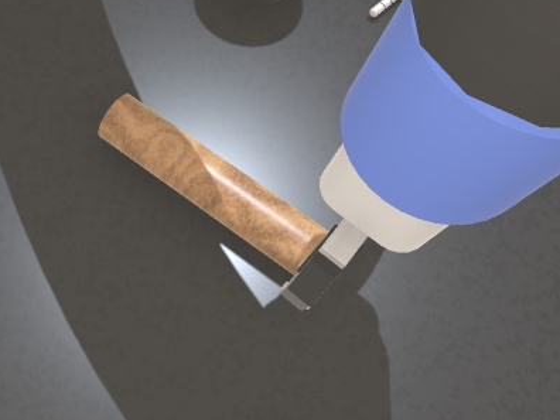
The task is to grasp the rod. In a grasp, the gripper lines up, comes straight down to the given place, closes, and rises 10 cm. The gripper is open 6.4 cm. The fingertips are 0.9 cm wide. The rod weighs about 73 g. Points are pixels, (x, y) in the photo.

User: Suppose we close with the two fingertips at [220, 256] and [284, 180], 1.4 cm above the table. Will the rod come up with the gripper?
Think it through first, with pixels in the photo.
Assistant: Way in: clear.
The fingers overlap it by 1.9 cm from their tips.
Width at the pads: 3.2 cm
Once gripped, the pads press on it head-on.
Weight: about 73 g
Center of mass: [209, 181], 3.4 cm horizontally from the middle of where it's gripped
The pads can hold that.
Answer: Yes
